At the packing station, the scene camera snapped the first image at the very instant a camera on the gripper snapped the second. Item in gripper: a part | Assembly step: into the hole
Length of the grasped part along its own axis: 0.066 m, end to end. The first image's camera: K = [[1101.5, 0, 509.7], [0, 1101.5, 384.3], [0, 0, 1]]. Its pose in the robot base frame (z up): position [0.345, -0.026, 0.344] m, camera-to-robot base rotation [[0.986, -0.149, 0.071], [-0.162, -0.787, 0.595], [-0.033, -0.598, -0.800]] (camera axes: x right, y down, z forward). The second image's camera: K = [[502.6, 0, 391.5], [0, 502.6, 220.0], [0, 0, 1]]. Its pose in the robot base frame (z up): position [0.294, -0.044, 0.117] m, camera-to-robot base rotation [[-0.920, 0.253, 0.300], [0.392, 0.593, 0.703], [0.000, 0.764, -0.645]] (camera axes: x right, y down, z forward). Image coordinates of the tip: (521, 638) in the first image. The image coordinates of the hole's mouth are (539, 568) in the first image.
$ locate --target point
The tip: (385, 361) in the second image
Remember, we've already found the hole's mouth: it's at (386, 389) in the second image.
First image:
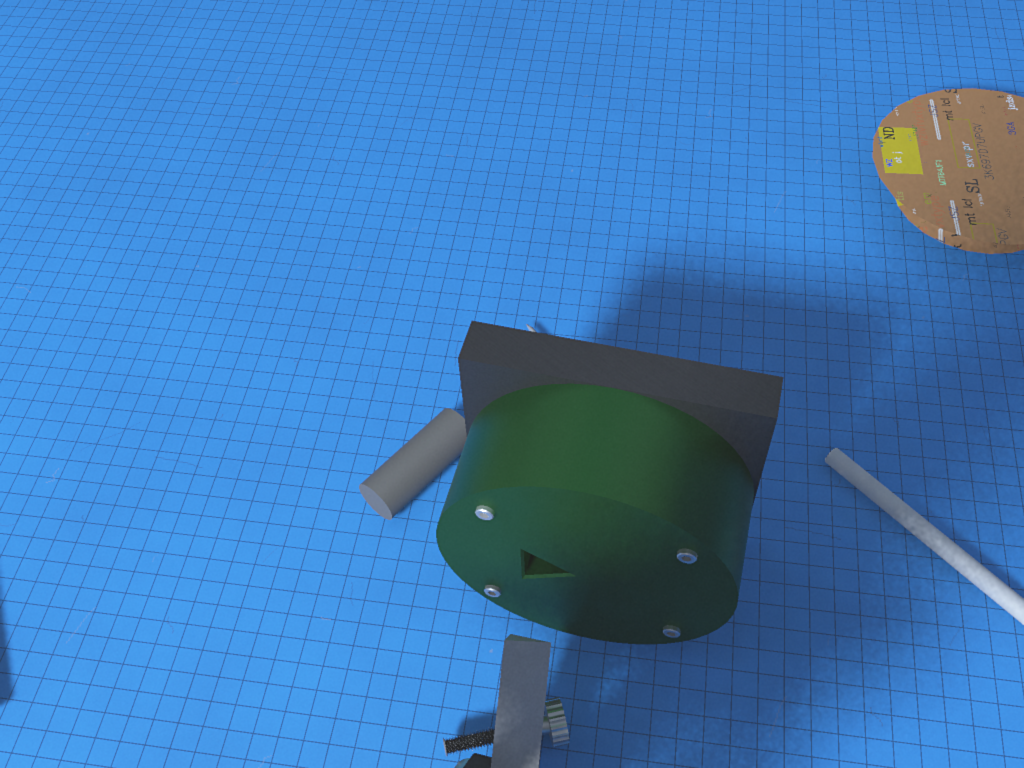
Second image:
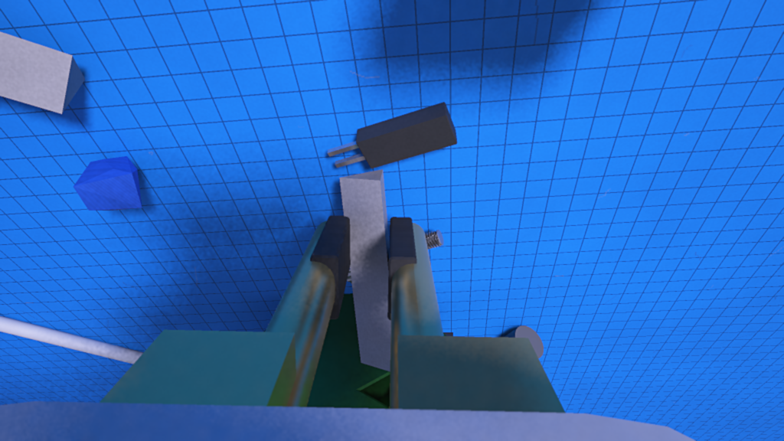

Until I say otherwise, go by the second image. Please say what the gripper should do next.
Tilt the part's tail end 6 degrees right and 32 degrees to the near side, pivoting on its tip. Move the part 0.9 mm to the near side. Then slide it straight in.
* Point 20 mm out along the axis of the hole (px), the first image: (523, 627)
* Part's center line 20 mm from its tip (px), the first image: (514, 708)
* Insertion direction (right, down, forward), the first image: [0.25, -0.78, 0.57]
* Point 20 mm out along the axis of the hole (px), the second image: (386, 367)
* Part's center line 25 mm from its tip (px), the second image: (379, 296)
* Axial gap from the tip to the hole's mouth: 23.0 mm
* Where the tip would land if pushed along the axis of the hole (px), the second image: (385, 387)
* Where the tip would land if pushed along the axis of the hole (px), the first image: (540, 569)
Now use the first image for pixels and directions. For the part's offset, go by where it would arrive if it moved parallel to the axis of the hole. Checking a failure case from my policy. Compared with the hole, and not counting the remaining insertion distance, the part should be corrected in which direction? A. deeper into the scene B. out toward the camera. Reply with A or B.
B
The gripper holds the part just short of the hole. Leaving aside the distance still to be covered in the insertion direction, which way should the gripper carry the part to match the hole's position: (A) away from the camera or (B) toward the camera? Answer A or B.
B
